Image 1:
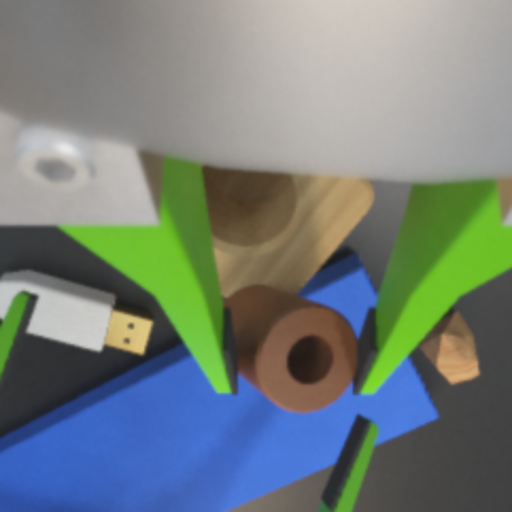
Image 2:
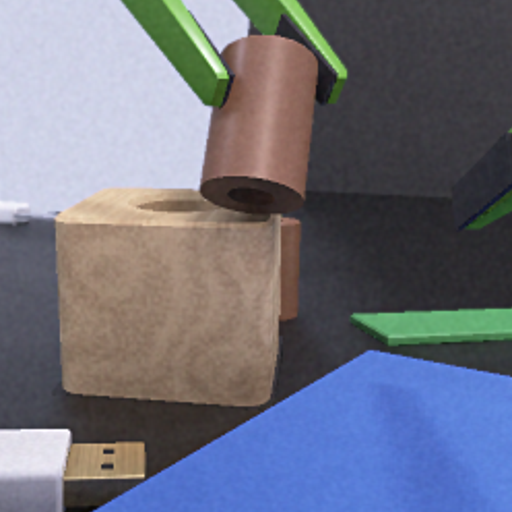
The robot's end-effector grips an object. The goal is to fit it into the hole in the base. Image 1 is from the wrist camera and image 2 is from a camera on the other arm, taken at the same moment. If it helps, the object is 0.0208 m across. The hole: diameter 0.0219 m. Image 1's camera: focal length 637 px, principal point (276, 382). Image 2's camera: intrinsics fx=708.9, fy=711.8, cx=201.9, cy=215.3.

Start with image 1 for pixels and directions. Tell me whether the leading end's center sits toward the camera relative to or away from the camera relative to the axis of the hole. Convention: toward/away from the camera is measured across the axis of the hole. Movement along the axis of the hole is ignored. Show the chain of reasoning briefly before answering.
Image 1: leading end at (257, 330), hole at (244, 201)
Image 2: leading end at (251, 196), hole at (182, 201)
Let g be the gap along the axis, d the offset away from image 1's camera, and s the offset to the right in image 1
s ≈ 4.6 mm
In image 1 it looks 27.7 mm out along the axis: 0.41 g + 0.91 d - 0.04 s = 27.7
In image 2 it looks 0.8 mm out along the axis: 0.98 g - 0.17 d + 0.06 s = 0.8
Solving: g = 5.4 mm, d = 28.2 mm
Answer: away
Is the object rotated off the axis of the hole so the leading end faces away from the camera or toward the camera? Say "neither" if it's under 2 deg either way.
away
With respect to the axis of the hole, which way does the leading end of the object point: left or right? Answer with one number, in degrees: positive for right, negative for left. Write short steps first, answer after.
Leading end at (257, 330)
30 mm back along its center line: (308, 359)
If it were straight, that would be at (253, 420)
The difference has a component of 50.3 px right
At about 5.3 px/mm, that's 50.3 / 5.3 = 9.5 mm
Its tail end leans asin(9.5 / 30) = 18° that way, so its leading end points left
Answer: -18
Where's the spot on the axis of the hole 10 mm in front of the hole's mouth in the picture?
(242, 223)
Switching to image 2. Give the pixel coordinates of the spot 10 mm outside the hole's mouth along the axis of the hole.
(181, 158)
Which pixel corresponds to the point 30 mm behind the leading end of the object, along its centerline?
(268, 64)
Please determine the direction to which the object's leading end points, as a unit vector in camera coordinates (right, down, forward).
[-0.15, 0.94, -0.31]
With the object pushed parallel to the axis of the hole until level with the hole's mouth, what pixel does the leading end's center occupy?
(250, 224)
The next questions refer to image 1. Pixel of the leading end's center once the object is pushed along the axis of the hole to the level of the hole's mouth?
(257, 316)
